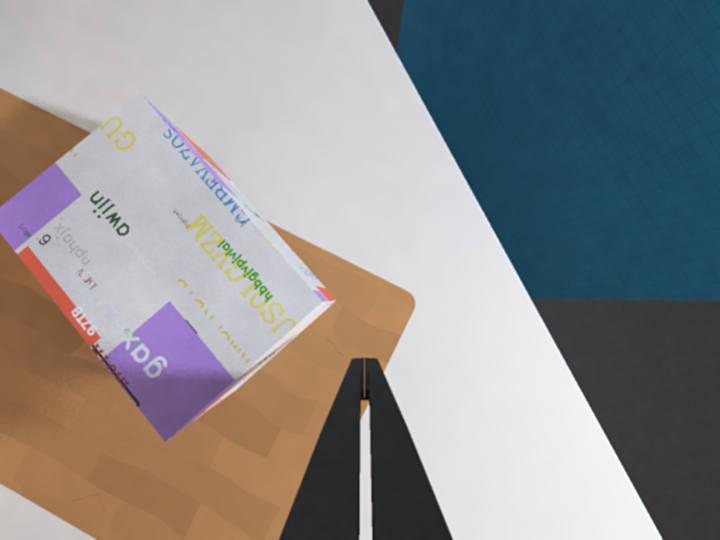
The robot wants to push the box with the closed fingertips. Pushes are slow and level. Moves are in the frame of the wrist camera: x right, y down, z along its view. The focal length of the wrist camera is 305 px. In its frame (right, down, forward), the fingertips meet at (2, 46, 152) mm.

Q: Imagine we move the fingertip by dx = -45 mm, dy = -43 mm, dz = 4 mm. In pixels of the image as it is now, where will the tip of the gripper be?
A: (276, 276)

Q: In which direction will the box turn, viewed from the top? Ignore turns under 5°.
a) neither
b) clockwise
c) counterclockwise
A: c

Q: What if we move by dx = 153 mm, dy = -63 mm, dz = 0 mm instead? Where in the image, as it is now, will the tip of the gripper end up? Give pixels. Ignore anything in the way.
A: (672, 235)
